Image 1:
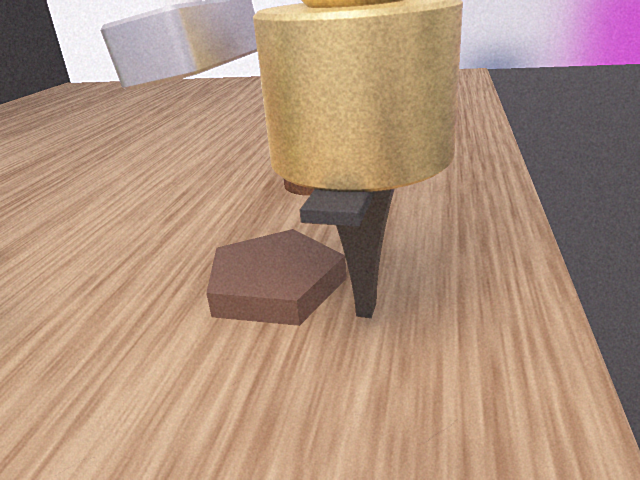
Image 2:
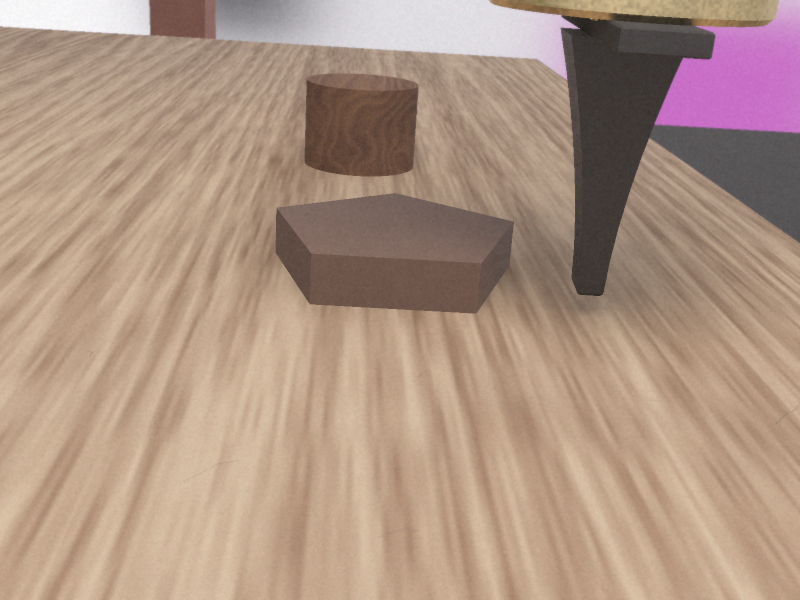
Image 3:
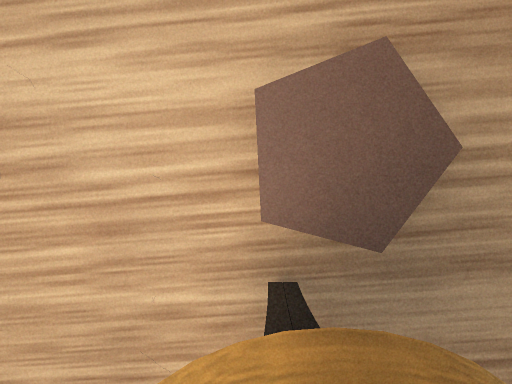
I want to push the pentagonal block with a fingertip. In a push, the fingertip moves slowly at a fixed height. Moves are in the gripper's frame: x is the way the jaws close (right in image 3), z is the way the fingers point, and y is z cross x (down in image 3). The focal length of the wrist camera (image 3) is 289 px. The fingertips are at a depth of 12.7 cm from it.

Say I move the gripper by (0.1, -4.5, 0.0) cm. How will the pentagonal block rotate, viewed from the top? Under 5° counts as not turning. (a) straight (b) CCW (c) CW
c

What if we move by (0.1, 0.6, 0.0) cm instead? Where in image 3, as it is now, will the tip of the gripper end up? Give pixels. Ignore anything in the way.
(284, 301)

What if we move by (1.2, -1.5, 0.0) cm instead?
(310, 257)
